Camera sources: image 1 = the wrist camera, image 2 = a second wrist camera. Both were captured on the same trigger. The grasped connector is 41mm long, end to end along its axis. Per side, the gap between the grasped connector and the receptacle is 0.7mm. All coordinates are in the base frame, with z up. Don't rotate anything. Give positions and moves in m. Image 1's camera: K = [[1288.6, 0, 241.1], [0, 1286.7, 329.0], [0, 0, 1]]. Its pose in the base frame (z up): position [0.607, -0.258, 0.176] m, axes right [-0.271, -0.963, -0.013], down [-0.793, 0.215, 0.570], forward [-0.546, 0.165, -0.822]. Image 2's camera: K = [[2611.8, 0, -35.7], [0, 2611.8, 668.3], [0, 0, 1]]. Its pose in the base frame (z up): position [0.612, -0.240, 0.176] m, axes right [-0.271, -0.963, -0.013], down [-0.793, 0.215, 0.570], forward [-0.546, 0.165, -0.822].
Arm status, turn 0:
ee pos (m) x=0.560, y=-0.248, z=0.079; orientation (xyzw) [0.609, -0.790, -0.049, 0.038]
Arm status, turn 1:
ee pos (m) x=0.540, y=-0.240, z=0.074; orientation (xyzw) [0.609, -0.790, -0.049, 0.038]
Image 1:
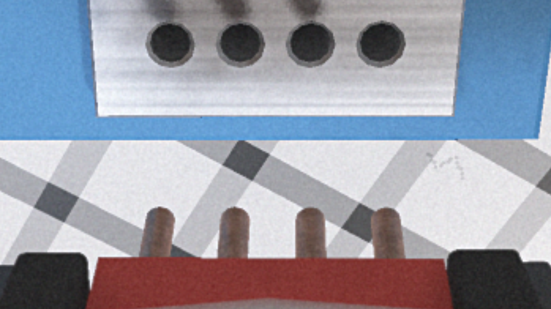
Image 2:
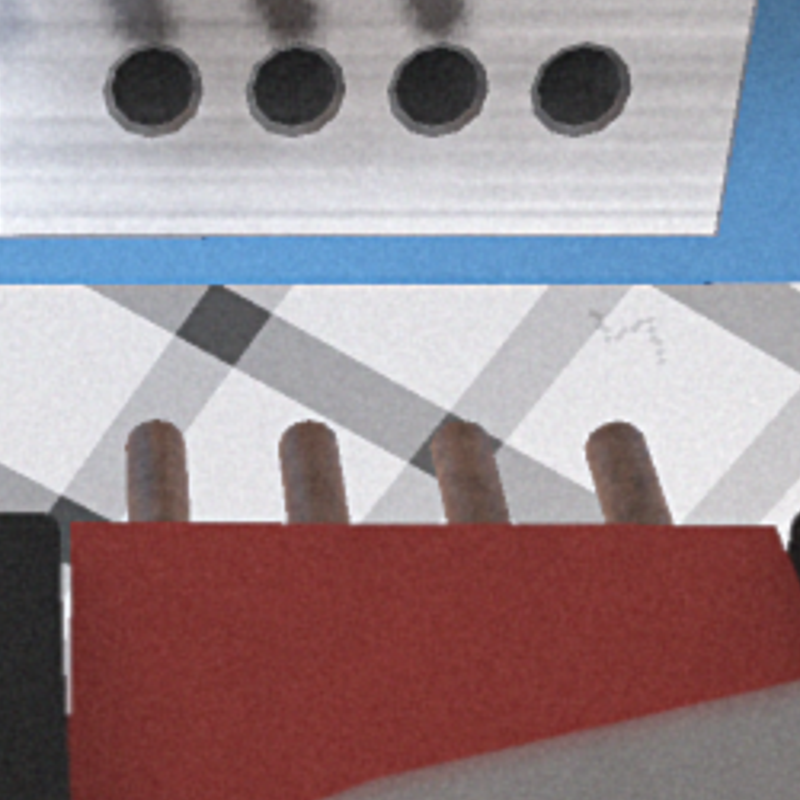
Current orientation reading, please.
[0.609, -0.790, -0.049, 0.038]
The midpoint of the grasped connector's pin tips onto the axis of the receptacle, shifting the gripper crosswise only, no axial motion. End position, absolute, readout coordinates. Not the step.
x=0.551, y=-0.243, z=0.074
